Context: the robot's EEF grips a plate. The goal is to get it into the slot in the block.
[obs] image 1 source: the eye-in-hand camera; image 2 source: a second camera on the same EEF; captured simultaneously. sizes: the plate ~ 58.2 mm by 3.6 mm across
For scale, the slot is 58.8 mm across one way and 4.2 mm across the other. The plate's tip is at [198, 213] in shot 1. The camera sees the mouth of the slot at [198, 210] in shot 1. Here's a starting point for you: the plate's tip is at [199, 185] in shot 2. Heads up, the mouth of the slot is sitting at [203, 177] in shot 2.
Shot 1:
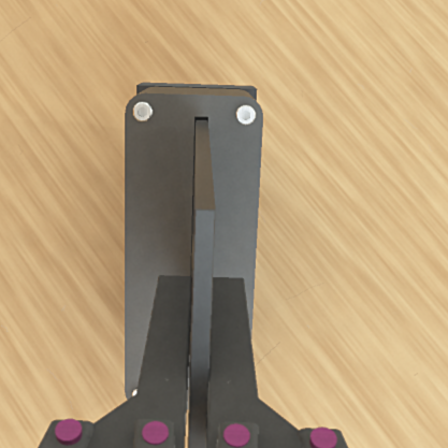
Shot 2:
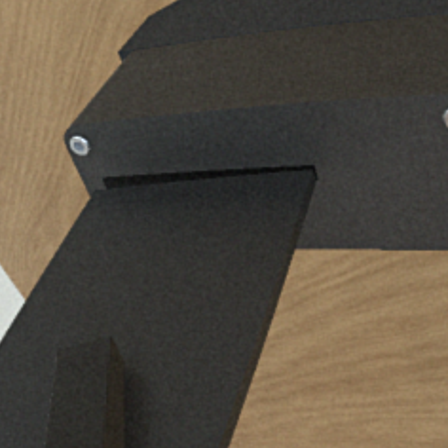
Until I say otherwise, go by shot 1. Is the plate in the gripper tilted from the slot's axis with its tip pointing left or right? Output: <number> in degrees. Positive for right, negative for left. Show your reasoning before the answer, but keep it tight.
Tip at [198, 213]
50 mm back along its center line: [199, 273]
If it were straight, that would be at [196, 259]
The difference has a component of 3.2 px right
At about 4.09 px/mm, that's 3.2 / 4.09 = 0.8 mm
Its rear end leans asin(0.8 / 50) = 1° that way, so its tip points left
Answer: -1

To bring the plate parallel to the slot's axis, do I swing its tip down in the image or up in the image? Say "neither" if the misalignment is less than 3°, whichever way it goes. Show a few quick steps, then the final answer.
Tip at [198, 213]
50 mm back along its center line: [199, 273]
If it were straight, that would be at [196, 259]
The difference has a component of 14.1 px down in the image
At about 3.91 px/mm, that's 14.1 / 3.91 = 3.6 mm
Its rear end leans asin(3.6 / 50) = 4° that way, so its tip points up in the image
Answer: down
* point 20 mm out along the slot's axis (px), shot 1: [197, 226]
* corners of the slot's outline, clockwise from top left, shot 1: [194, 116], [208, 116], [202, 298], [189, 298]
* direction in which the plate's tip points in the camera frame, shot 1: [-0.01, -0.34, 0.94]
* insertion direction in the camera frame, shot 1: [0.01, -0.27, 0.96]
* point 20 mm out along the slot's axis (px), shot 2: [174, 228]
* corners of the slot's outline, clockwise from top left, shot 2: [101, 177], [314, 165], [318, 179], [107, 190]
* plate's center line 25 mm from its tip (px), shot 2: [168, 250]
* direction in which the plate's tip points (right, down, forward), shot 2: [0.36, -0.70, 0.62]
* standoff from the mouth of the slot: 3.3 mm
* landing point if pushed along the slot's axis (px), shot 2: [204, 177]
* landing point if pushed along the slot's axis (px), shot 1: [199, 211]
